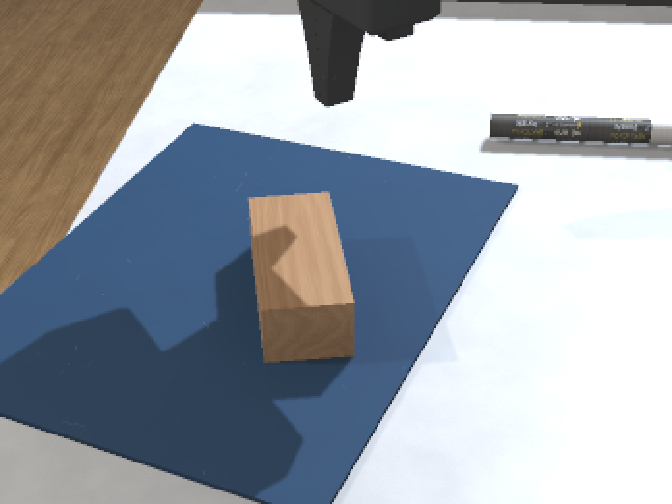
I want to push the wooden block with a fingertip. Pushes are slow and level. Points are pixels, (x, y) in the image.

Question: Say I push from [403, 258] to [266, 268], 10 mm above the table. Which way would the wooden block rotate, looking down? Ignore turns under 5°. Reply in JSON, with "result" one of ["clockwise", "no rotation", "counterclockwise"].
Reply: {"result": "counterclockwise"}
